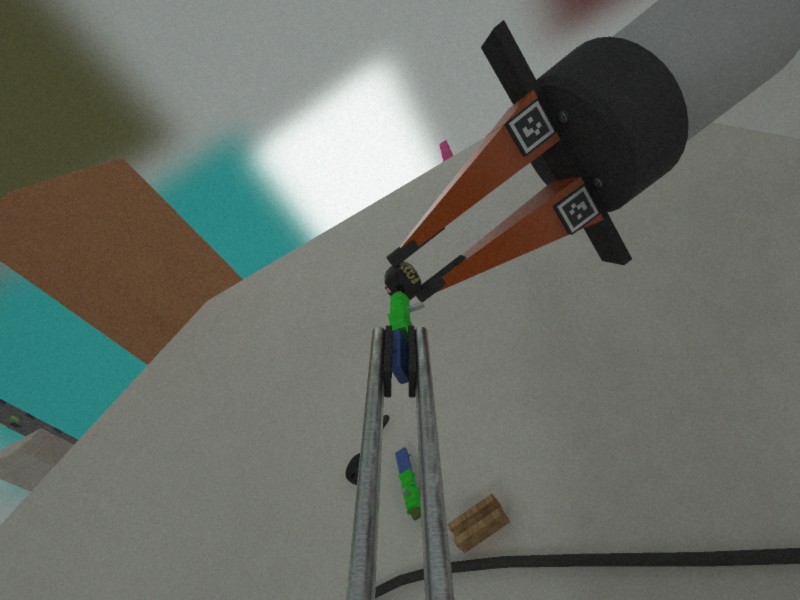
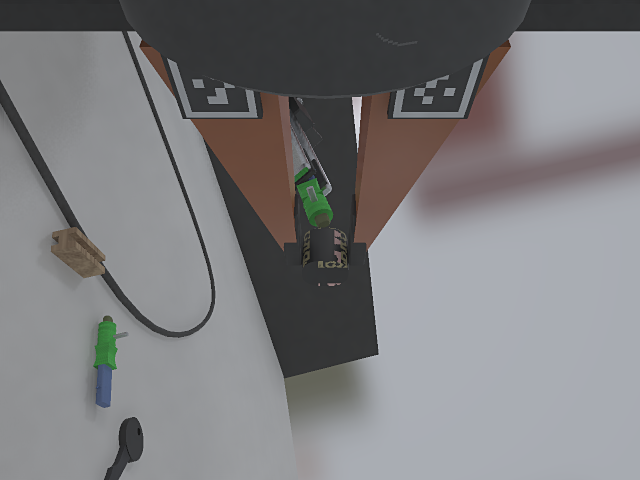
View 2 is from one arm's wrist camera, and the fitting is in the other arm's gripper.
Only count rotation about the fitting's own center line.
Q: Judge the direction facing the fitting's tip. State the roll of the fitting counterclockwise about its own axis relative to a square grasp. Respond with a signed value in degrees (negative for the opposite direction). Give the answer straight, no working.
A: -23
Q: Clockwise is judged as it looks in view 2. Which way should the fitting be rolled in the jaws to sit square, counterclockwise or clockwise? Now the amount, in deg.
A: counterclockwise, 23°
